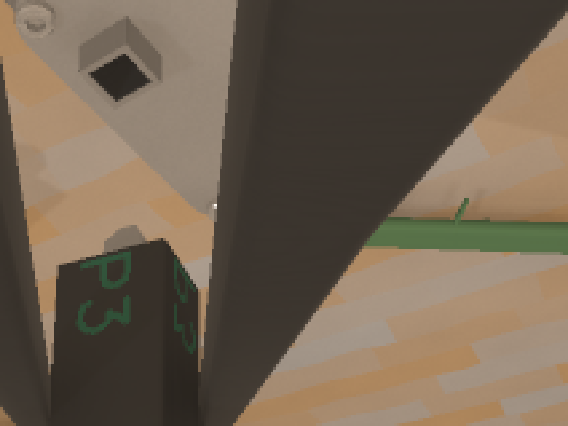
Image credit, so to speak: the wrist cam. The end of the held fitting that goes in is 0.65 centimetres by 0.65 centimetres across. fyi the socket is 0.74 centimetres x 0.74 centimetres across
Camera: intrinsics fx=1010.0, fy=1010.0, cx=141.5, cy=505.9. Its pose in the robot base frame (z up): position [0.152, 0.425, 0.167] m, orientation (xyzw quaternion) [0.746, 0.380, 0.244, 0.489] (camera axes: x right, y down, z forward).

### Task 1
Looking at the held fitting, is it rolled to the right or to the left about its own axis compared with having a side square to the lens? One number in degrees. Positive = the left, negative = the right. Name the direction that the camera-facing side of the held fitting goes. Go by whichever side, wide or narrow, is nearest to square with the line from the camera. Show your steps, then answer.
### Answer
Across its tip, its midline runs from (122, 234) to (139, 229)
Square to the camera, that would run from (122, 231) to (140, 232)
So it's rolled about 25° to the left
=> +25
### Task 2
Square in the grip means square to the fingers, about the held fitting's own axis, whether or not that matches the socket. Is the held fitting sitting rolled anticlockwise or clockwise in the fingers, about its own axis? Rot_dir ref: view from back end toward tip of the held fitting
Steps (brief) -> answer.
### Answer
Across its tip, its midline runs from (122, 234) to (139, 229)
Square in the fingers, that would run from (122, 231) to (140, 232)
So it's rolled about 23° anticlockwise
=> Anticlockwise
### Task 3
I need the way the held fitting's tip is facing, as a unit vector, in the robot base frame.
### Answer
[0.00, 0.01, -1.00]
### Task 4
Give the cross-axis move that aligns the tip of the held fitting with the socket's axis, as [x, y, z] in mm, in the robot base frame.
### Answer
[-4.0, 0.2, 0.0]
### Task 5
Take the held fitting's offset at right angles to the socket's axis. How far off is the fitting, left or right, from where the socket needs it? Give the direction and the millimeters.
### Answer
2.3 mm right
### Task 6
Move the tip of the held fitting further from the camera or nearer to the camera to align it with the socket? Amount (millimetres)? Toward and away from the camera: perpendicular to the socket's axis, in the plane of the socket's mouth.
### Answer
3.3 mm nearer
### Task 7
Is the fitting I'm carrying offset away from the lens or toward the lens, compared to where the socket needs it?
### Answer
It's offset away from the lens.
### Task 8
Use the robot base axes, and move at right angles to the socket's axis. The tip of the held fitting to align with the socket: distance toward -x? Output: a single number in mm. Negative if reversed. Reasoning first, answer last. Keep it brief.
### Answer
Move to the right ≈ -2.3 mm, along [0.61, 0.79, 0.00]
Move further from the camera ≈ -3.3 mm, along [0.79, -0.61, 0.00]
x: -2.3 × 0.61 + -3.3 × 0.79 = -4.0 mm
=> +4.0
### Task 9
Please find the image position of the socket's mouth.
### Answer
(120, 78)
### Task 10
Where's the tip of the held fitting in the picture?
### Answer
(131, 231)
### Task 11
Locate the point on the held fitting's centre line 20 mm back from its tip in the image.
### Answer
(128, 334)
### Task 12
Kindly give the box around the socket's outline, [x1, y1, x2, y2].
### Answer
[90, 53, 150, 100]
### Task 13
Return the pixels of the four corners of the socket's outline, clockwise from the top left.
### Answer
(90, 74), (124, 53), (150, 81), (116, 100)
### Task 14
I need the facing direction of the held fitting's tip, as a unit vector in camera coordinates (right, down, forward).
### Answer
[0.02, -0.92, 0.39]
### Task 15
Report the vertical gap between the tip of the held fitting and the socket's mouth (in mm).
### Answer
30.6
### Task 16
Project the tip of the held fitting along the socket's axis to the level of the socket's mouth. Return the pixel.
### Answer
(133, 93)
